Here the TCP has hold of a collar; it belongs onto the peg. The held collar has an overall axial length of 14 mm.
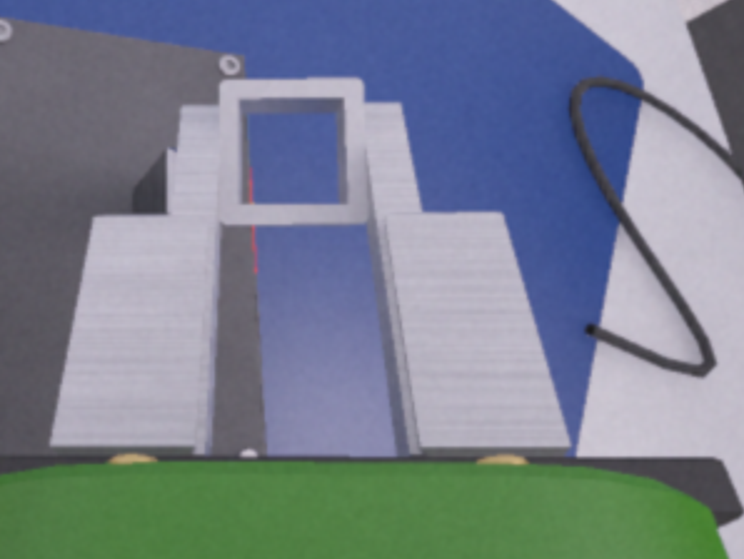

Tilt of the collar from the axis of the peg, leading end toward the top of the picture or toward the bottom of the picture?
up
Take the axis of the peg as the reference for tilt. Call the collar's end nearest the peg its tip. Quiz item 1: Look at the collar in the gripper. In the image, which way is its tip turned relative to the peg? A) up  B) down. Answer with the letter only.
A
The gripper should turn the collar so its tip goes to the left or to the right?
So the tip goes to the left.
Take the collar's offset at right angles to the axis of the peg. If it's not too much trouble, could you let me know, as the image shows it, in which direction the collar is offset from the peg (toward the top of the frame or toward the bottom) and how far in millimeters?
Toward the bottom of the frame, 3.9 mm
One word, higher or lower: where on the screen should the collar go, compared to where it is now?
higher
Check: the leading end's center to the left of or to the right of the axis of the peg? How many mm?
right, 7.6 mm
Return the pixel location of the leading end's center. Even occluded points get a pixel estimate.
(289, 160)
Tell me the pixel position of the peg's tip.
(203, 179)
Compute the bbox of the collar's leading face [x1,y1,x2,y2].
[225, 96, 356, 226]
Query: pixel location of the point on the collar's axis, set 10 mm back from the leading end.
(291, 153)
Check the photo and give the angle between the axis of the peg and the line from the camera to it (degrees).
26.9°
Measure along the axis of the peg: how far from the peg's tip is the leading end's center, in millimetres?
26.3 mm
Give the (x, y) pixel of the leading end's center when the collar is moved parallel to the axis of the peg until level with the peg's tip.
(236, 201)
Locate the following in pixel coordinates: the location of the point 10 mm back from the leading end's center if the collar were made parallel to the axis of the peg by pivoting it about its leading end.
(315, 140)
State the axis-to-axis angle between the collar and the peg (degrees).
28.4°
